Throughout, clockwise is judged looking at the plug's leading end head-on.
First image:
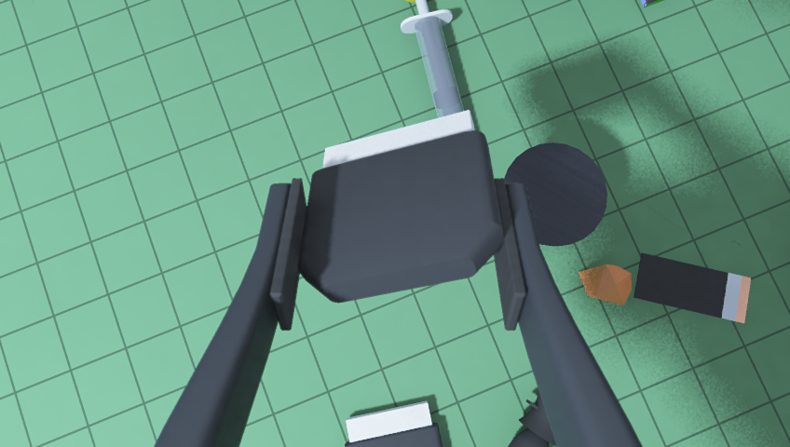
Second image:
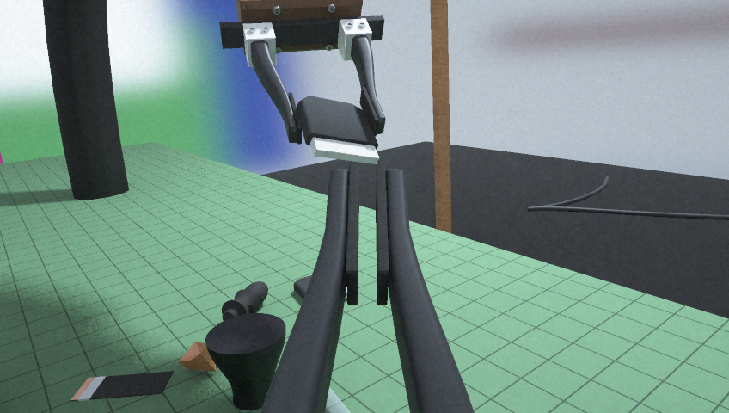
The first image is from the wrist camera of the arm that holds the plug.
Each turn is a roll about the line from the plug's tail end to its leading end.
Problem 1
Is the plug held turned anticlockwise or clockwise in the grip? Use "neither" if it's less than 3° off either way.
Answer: clockwise
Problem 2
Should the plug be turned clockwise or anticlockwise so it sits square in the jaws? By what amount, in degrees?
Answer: anticlockwise, 18°
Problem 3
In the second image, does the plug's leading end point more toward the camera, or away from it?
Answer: toward
